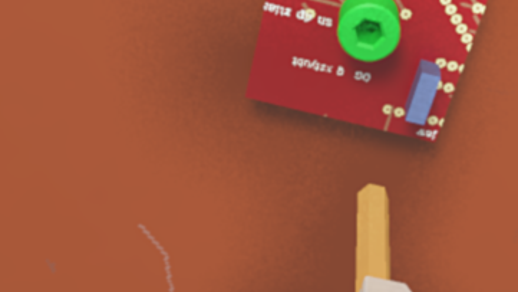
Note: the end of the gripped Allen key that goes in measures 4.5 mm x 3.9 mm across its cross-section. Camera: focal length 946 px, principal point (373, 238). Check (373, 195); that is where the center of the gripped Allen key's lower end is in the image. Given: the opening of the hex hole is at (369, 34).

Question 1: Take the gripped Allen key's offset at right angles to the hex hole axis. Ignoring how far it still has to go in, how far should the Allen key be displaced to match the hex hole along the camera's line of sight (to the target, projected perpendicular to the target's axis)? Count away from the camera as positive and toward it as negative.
-9.2 mm
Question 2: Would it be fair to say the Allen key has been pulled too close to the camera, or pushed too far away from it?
pushed
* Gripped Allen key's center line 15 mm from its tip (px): (373, 260)
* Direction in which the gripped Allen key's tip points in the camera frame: [0.00, -0.61, 0.79]
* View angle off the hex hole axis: 25°
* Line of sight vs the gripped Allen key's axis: 35°
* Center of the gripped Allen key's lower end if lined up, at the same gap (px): (368, 141)
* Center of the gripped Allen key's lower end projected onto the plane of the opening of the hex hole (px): (373, 82)
